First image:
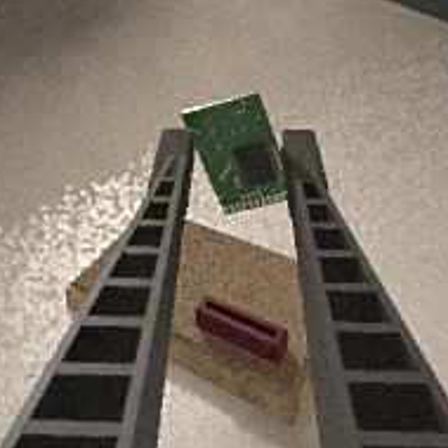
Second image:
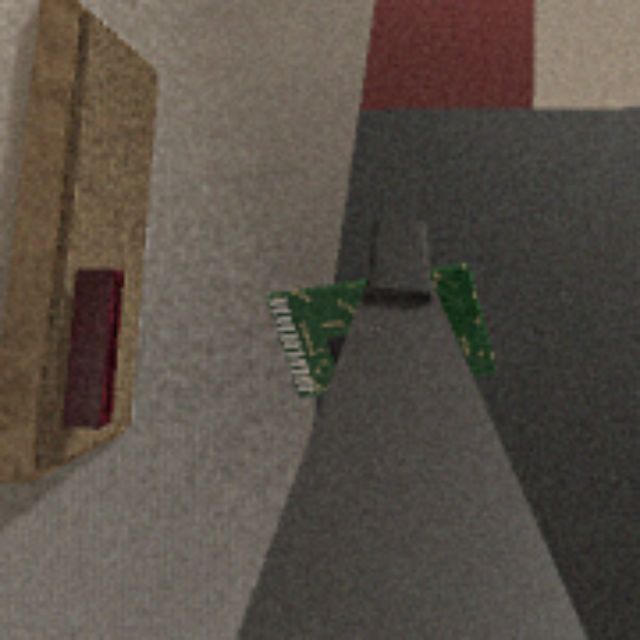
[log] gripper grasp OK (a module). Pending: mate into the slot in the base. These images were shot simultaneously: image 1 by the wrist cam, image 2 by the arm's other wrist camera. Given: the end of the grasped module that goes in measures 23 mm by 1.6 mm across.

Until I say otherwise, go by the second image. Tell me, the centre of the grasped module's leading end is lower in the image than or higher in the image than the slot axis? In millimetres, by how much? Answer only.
1.1 mm higher

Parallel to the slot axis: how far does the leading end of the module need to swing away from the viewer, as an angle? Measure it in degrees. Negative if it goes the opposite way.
-15.0

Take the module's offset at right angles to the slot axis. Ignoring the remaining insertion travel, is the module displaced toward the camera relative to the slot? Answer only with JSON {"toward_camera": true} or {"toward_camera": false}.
{"toward_camera": false}

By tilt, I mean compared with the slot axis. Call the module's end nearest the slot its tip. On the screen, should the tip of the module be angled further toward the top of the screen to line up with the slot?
Yes

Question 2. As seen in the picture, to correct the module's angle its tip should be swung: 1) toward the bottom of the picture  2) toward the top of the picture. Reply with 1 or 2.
2

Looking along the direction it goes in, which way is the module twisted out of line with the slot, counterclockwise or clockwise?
It's twisted 28.2° counterclockwise out of line.

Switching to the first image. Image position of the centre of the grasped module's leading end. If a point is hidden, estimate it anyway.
(260, 205)

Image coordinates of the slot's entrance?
(239, 318)

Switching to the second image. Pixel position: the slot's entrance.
(113, 346)

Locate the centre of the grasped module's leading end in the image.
(283, 346)

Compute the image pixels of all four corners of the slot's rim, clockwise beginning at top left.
(116, 280), (121, 280), (109, 414), (104, 416)

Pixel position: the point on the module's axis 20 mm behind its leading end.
(378, 333)

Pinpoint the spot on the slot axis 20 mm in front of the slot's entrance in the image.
(219, 350)

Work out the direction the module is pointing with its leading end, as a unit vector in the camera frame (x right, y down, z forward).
[-0.94, 0.20, 0.26]

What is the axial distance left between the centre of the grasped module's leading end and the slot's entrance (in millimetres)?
29.7

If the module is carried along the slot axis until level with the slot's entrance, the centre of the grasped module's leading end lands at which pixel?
(139, 341)

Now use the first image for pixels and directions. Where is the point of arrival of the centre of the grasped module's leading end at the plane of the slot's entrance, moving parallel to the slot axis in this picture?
(262, 282)
